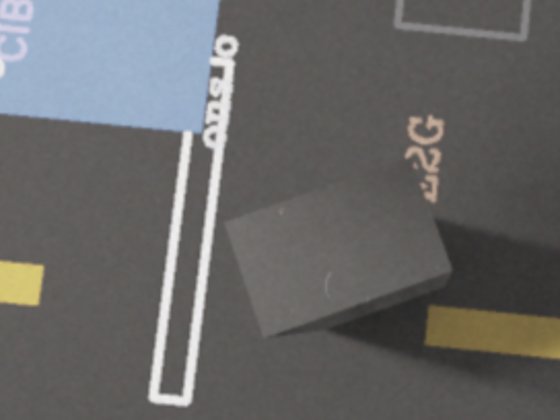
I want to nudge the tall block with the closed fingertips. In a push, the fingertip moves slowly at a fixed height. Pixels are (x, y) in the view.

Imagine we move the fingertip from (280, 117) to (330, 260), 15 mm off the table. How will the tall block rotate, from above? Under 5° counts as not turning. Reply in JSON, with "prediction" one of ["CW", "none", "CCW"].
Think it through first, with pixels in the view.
In the view, it goes mostly down.
The center of mass is at (358, 261). Projected to the push's height, it's at (367, 268).
The push's line passes left of the center of mass.
Pushing down, left of the center of mass, turns it counterclockwise.
Answer: {"prediction": "CCW"}
